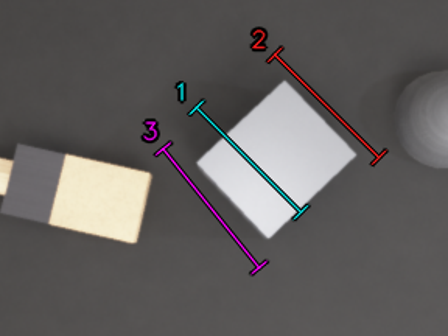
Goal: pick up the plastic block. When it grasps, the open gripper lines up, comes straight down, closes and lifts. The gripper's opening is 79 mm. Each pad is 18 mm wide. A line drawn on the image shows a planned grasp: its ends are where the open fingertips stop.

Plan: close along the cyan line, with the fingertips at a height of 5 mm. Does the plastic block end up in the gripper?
Yes.
